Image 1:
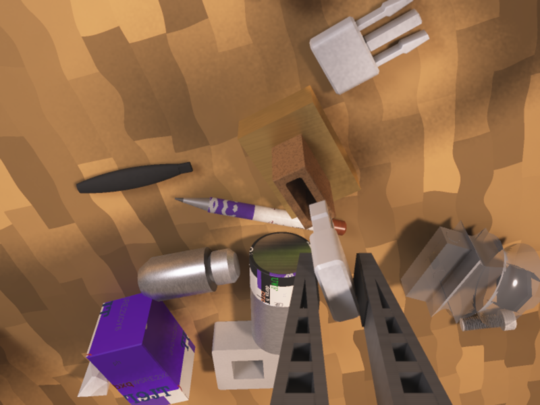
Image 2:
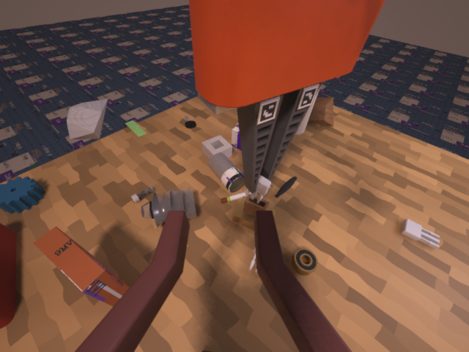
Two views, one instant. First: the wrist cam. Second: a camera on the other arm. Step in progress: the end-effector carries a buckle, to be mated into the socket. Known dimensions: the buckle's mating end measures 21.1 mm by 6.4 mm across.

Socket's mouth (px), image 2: (257, 201)
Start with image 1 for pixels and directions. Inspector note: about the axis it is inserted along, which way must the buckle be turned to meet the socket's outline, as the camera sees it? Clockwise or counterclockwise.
counterclockwise
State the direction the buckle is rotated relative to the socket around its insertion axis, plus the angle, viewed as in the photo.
clockwise, 9°
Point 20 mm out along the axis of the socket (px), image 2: (259, 192)
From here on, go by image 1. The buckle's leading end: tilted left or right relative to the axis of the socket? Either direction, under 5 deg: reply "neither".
neither
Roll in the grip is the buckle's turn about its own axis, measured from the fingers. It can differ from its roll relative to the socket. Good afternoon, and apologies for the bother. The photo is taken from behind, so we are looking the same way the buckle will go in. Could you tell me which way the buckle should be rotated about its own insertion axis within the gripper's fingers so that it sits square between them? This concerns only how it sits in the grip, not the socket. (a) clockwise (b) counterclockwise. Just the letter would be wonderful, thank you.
a
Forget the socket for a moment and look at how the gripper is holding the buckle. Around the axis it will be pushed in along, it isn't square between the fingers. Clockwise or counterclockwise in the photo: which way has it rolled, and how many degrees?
counterclockwise, 20 degrees
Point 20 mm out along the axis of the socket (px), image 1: (308, 232)
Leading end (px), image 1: (324, 222)
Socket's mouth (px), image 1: (305, 199)
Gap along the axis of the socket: 12.0 mm
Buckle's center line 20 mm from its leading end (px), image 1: (330, 253)
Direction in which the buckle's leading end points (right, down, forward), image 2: [-0.10, 0.58, 0.81]
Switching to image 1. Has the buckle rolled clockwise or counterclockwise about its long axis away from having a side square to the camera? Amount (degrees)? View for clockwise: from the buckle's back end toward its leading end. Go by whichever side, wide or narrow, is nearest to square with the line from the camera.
7 deg counterclockwise
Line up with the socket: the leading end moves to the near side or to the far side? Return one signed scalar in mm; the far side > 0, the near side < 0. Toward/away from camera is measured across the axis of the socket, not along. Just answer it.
-2.8
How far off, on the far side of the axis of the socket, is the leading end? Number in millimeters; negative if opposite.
2.8
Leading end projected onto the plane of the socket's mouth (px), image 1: (321, 203)
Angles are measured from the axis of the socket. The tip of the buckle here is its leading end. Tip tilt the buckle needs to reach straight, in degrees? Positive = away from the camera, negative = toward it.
-7°
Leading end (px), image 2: (253, 197)
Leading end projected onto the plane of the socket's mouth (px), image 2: (252, 202)
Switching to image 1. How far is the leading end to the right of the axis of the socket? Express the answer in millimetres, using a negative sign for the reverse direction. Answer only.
6.2
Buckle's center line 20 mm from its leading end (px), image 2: (256, 188)
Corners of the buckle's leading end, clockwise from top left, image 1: (308, 205), (325, 199), (339, 239), (323, 243)
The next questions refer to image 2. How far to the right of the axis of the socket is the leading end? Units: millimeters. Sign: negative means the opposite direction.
-5.8
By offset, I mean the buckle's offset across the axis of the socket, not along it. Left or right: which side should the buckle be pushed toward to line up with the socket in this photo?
right
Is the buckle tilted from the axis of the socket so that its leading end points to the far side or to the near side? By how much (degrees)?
5 deg to the far side
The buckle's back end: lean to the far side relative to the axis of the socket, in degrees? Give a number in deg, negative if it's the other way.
-5
